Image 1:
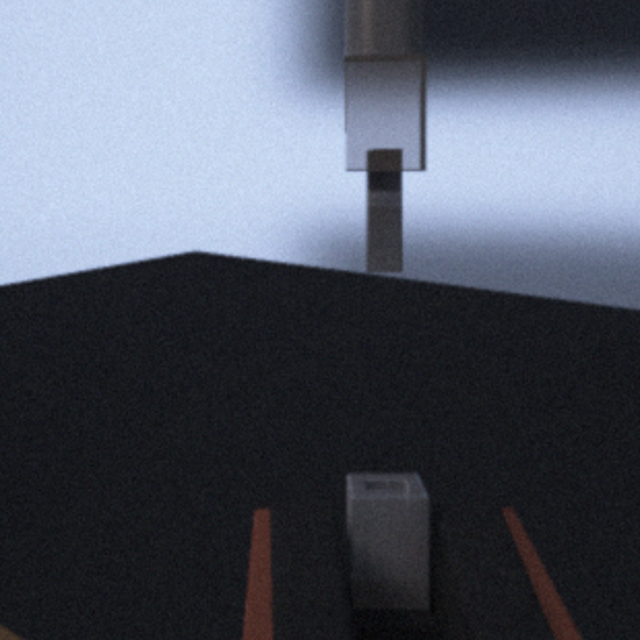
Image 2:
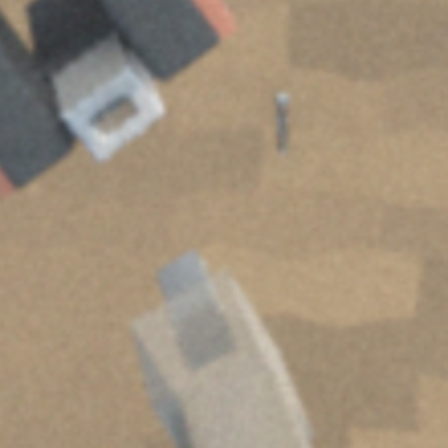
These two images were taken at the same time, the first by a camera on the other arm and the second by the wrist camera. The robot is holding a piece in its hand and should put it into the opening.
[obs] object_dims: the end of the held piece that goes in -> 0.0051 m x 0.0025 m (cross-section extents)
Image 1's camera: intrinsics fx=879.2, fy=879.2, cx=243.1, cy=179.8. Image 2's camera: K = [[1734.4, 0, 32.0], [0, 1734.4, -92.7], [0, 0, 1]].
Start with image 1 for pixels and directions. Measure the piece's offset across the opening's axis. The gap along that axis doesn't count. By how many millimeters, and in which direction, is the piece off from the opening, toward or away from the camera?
9 mm away from the camera
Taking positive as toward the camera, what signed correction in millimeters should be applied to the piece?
+9 mm
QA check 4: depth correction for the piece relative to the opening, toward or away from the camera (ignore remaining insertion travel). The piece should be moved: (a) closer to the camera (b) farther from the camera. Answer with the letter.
a
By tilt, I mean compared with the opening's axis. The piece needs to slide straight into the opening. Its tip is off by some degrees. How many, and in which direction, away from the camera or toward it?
2 degrees, toward the camera.
